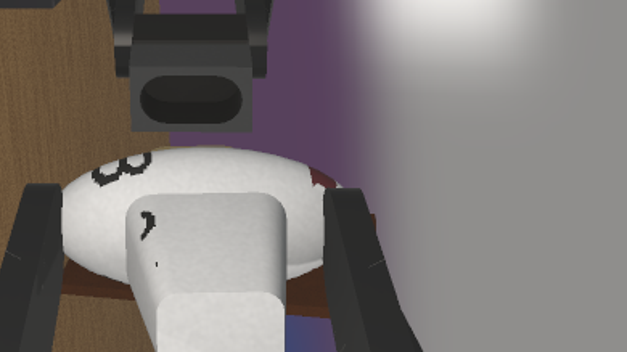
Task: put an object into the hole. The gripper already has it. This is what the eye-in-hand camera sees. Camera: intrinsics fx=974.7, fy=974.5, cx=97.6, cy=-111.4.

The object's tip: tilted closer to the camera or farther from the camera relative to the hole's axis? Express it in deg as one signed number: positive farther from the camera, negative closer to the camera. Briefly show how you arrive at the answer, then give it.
Tip at (193, 172)
30 mm back along its center line: (211, 280)
If it were straight, that would be at (196, 316)
The difference has a component of 33.5 px closer to the camera
At about 6.78 px/mm, that's 33.5 / 6.78 = 4.9 mm
Its rear end leans asin(4.9 / 30) = 9° that way, so its tip points farther from the camera
So: 9
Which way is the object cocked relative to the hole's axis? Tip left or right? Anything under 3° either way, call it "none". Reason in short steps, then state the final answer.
Tip at (193, 172)
30 mm back along its center line: (211, 280)
If it were straight, that would be at (196, 316)
The difference has a component of 16.1 px right
At about 8.31 px/mm, that's 16.1 / 8.31 = 1.9 mm
Its rear end leans asin(1.9 / 30) = 4° that way, so its tip points left
So: Left
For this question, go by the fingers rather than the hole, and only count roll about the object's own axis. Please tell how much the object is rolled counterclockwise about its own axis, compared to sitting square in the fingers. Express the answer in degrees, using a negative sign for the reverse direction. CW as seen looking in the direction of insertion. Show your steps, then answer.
Across its tip, its midline runs from (139, 173) to (248, 171)
Square in the fingers, that would run from (139, 173) to (248, 171)
So it's rolled about 0°
So: 0
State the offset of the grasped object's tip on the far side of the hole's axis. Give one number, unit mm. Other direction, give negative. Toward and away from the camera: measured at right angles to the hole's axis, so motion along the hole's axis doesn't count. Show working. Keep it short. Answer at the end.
Tip at (193, 172), hole at (190, 99)
Gap along the axis ≈ 29.7 mm
Pushed straight in, it lands at (192, 75)
Its miss has a component of 24.3 px closer to the camera
Scale that way ≈ 4.92 px/mm
Offset = 24.3 / 4.92 = 4.9 mm
So: -4.9
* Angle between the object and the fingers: 10°
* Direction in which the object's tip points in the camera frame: [0.02, -0.15, 0.99]
